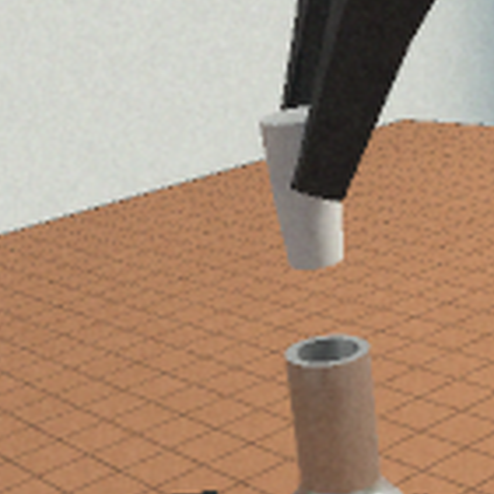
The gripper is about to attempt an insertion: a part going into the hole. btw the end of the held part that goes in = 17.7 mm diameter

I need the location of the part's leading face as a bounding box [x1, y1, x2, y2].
[289, 250, 343, 269]
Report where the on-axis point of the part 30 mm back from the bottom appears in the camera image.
[300, 148]
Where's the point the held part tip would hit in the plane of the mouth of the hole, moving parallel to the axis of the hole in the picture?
[326, 349]
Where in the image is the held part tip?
[316, 259]
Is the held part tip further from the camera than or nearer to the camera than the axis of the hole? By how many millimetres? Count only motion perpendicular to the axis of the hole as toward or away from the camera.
Hard to tell from this view: somewhere between 3.0 mm nearer and 10.0 mm further. I'd look again from closer, or from another side.
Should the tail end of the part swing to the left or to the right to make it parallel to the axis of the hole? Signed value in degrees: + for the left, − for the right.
-2
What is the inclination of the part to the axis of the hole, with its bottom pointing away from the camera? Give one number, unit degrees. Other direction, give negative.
2
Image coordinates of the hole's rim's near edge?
[328, 361]
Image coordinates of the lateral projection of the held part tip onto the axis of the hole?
[317, 260]
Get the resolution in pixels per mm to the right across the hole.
3.6
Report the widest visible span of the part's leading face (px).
55 px
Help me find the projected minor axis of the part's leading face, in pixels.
18 px
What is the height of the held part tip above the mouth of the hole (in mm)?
25.8 mm
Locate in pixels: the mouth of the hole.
[326, 350]
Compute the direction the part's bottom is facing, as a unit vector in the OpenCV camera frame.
[0.15, 0.87, 0.47]
